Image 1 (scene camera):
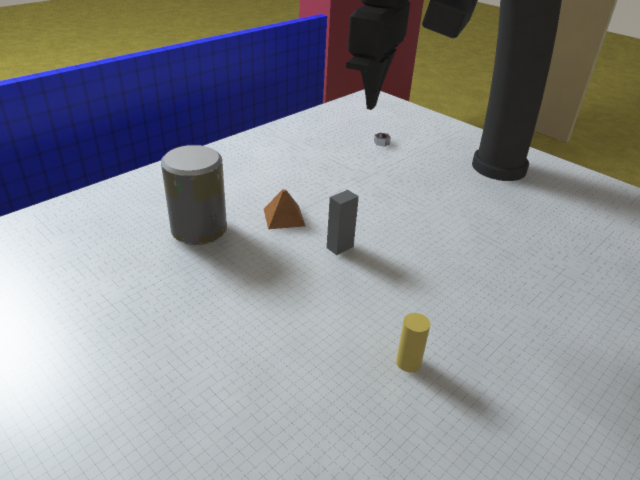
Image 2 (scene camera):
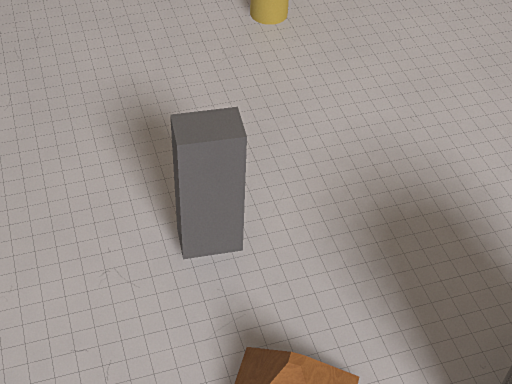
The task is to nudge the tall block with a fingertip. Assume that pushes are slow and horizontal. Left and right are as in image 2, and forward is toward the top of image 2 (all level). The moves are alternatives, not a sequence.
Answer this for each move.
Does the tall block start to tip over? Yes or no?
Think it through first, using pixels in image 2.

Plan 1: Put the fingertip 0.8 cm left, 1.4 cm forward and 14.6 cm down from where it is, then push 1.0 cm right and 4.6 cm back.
Center of mass: (209, 187)
Path: (190, 86) to (206, 152)
The push is 6.0 cm up, and the edge of the base is 1.0 cm past the center of mass.
Tipping takes table friction over about 0.2, and most tables have more.
Answer: Yes

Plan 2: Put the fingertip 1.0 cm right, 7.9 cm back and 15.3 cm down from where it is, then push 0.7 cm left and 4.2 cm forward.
Center of mass: (209, 187)
Path: (221, 244) to (209, 172)
The push is 5.3 cm up, and the edge of the base is 1.0 cm past the center of mass.
Tipping takes table friction over about 0.2, and most tables have more.
Answer: Yes
